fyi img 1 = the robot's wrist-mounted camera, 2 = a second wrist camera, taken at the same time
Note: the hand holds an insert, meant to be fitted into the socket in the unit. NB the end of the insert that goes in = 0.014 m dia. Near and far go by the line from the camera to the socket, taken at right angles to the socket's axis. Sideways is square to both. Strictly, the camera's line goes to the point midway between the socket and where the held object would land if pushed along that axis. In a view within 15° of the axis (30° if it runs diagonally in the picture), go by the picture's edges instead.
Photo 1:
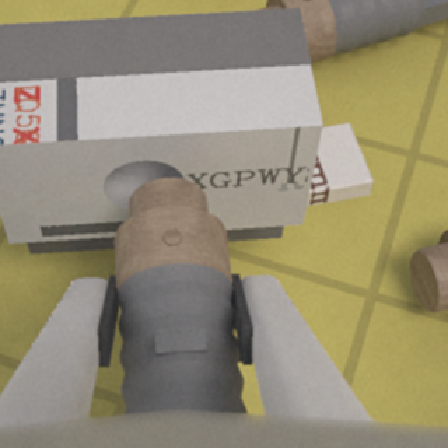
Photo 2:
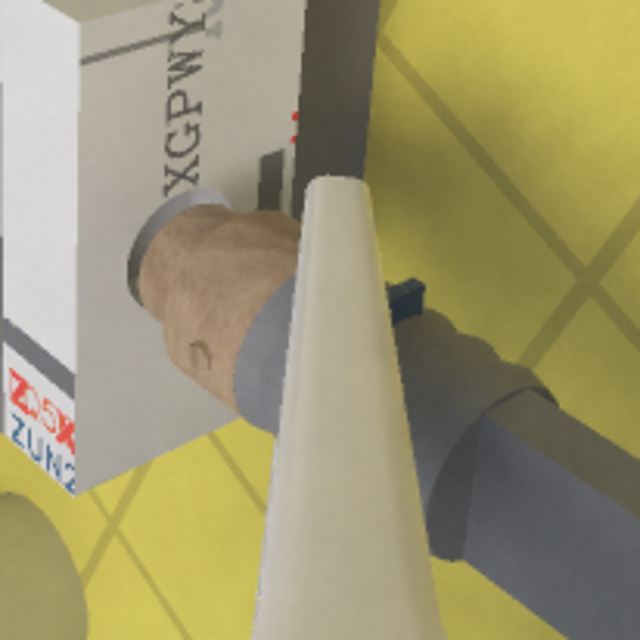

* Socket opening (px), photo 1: [144, 186]
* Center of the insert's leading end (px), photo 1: [167, 200]
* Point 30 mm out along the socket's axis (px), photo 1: [153, 330]
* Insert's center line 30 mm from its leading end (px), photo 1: [180, 354]
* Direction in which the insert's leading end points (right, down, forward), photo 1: [-0.08, -0.86, 0.51]
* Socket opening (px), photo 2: [182, 250]
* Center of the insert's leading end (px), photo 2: [189, 260]
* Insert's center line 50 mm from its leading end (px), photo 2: [546, 510]
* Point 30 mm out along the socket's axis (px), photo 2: [368, 380]
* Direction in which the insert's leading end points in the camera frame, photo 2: [-0.67, -0.37, 0.65]
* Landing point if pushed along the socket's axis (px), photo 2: [150, 232]
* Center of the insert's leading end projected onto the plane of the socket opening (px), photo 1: [165, 169]

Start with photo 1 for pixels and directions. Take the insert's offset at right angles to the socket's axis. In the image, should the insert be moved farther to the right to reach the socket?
No

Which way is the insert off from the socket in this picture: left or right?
right

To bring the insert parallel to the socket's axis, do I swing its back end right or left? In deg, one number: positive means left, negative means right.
0

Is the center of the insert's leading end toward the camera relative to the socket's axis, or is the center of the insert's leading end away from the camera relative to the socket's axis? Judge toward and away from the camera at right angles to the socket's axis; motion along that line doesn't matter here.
Toward

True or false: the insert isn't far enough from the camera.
True
